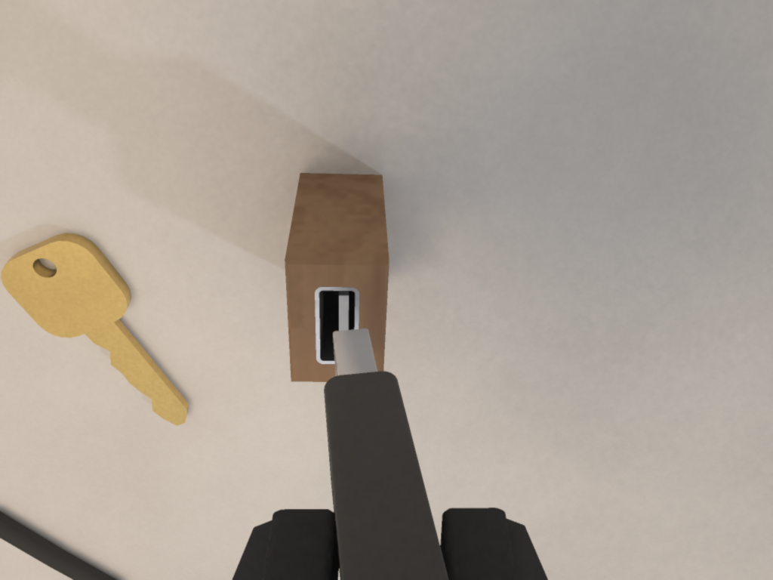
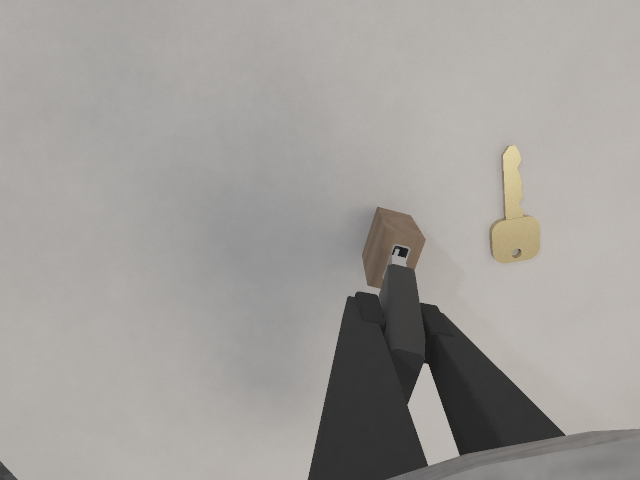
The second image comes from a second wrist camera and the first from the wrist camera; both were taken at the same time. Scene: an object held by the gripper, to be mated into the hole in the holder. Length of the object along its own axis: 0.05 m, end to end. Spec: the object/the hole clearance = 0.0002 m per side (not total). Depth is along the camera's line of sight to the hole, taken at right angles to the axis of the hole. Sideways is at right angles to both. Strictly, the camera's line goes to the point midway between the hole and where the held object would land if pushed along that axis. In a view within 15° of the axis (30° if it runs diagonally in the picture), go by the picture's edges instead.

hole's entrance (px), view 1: (337, 326)
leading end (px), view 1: (352, 367)
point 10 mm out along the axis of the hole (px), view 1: (335, 373)
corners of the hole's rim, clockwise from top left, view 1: (319, 290), (355, 290), (353, 361), (320, 360)
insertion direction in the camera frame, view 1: [-0.04, -0.56, 0.83]
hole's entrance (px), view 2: (396, 263)
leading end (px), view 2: (393, 272)
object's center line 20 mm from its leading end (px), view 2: (395, 305)
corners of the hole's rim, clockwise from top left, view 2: (394, 245), (409, 248), (397, 281), (383, 277)
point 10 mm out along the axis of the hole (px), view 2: (400, 276)
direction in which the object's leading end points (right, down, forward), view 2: [0.14, -0.37, 0.92]
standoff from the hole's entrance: 9 mm
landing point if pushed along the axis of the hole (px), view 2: (390, 261)
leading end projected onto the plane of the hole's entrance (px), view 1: (352, 327)

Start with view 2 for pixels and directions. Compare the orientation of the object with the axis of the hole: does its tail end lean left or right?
left

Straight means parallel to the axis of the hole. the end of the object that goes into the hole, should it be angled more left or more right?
left

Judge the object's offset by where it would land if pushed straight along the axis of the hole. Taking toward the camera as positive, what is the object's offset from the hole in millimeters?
1 mm

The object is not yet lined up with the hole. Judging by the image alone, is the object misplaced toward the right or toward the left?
Toward the left

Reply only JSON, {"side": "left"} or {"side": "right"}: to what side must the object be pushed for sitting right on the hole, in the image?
{"side": "right"}

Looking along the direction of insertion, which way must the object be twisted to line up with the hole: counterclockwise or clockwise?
clockwise

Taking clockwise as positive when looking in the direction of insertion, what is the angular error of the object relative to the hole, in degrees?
-3°

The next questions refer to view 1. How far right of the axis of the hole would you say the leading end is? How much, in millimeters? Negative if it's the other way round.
+2

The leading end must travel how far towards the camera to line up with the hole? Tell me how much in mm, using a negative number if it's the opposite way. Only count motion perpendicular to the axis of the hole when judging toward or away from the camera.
0
